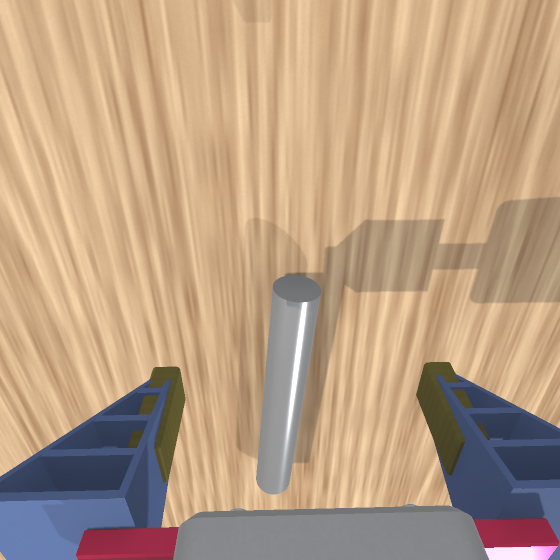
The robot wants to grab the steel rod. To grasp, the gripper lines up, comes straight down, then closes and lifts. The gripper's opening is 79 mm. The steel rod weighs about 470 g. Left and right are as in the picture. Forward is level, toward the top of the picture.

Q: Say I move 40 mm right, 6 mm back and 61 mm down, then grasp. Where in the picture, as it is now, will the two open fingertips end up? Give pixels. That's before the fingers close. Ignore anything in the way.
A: (293, 291) and (460, 289)

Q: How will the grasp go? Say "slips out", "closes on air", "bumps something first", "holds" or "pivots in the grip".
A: bumps something first
